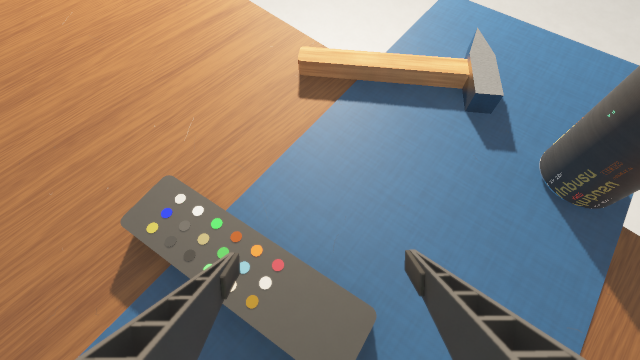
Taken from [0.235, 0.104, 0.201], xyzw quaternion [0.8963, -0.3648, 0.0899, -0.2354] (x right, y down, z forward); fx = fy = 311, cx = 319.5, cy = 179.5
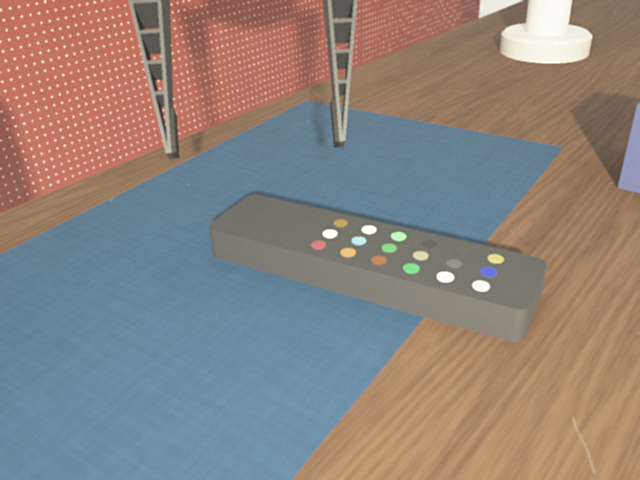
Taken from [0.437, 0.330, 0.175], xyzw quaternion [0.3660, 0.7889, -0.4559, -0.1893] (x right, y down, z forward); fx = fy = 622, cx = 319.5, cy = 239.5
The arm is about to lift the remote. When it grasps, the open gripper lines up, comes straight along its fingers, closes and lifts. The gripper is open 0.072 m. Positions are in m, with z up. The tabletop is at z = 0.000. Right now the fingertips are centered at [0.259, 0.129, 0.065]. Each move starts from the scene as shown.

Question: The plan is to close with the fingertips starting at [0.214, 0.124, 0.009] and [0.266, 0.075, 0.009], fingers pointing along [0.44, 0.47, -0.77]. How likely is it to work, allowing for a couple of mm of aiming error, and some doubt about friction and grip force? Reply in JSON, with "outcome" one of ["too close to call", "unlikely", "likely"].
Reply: {"outcome": "unlikely"}

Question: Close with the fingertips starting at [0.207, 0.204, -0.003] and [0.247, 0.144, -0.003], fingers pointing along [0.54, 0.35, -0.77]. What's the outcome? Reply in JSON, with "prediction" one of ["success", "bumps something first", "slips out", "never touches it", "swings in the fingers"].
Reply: {"prediction": "bumps something first"}

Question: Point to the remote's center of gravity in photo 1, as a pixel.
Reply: [242, 267]

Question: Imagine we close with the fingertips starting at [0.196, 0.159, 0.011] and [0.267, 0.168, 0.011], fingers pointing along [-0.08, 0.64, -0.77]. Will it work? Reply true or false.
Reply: true

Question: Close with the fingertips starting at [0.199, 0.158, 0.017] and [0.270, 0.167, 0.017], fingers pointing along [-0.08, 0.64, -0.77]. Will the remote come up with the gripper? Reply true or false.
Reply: true

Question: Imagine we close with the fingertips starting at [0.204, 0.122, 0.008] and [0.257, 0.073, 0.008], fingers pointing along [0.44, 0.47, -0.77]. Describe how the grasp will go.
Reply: It slips out as the fingers close.

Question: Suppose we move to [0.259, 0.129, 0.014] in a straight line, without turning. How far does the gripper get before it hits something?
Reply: About 0.045 m

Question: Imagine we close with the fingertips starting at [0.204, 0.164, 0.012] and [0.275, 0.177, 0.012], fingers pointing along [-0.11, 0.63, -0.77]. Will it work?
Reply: Yes

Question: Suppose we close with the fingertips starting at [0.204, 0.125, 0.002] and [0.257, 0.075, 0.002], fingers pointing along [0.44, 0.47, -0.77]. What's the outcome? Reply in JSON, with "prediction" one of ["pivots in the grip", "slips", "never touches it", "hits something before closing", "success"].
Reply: {"prediction": "hits something before closing"}
